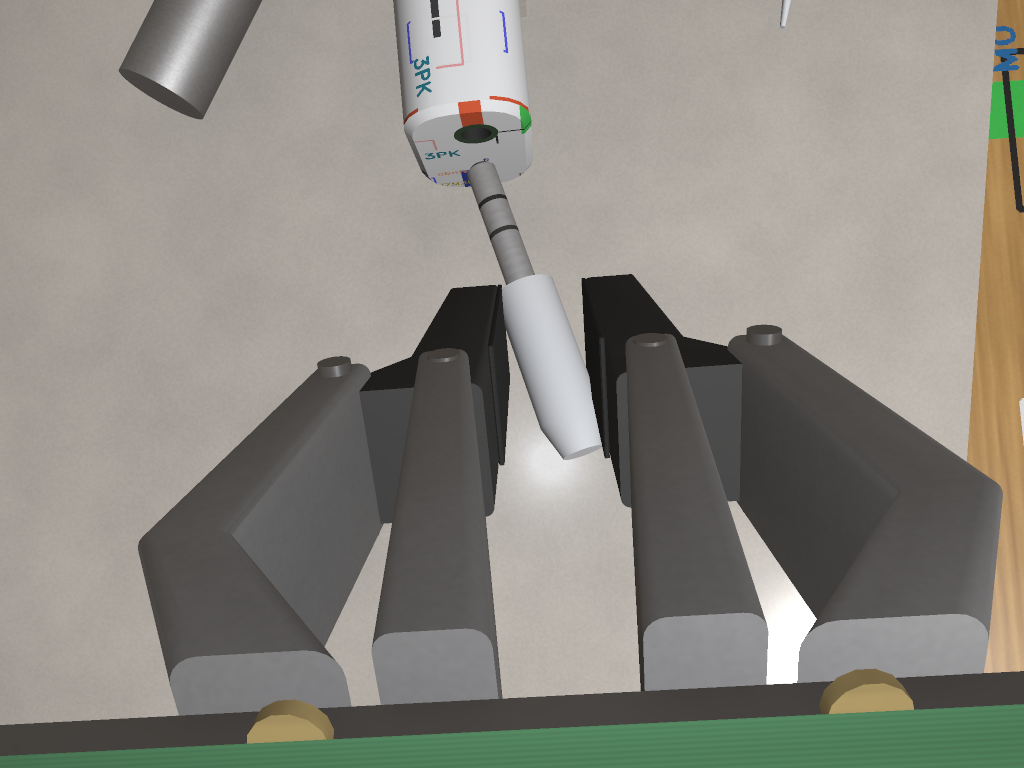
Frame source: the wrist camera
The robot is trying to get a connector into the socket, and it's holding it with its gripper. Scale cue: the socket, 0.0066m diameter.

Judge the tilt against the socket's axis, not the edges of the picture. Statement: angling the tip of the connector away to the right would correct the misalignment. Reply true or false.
true
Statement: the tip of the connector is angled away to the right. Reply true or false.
false
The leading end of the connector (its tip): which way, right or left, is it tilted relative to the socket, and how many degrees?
Left, 13°
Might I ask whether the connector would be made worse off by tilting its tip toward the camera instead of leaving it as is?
No
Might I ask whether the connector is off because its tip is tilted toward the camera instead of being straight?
No
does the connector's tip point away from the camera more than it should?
yes
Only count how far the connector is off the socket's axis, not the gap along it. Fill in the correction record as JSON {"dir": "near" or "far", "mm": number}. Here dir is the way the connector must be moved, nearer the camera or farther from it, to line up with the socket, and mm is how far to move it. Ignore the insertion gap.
{"dir": "near", "mm": 1.7}
